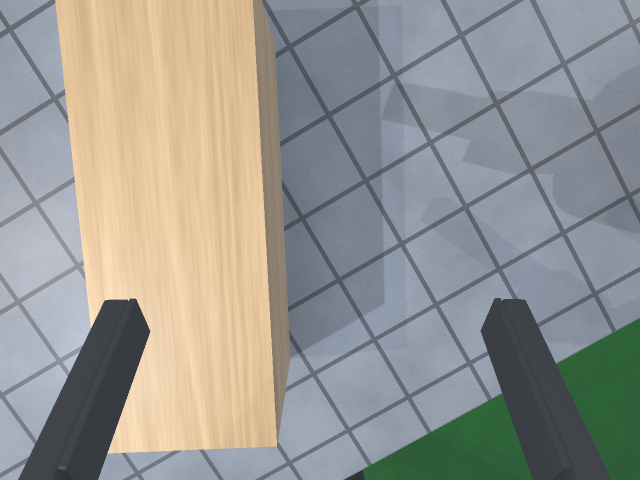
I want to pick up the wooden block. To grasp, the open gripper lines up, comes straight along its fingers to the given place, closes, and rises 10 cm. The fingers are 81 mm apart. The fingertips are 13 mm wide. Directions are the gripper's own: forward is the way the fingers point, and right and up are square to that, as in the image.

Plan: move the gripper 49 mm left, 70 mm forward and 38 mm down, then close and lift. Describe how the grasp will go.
It's held firmly, and lifts cleanly.

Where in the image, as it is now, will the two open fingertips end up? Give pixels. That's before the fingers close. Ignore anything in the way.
(101, 236) and (295, 236)

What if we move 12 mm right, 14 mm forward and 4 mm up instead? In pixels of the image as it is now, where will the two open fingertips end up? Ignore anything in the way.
(205, 260) and (520, 260)

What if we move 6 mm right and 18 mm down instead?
(186, 357) and (491, 356)

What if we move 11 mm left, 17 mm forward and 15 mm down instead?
(137, 300) and (416, 300)

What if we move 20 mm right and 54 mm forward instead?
(255, 184) and (498, 185)
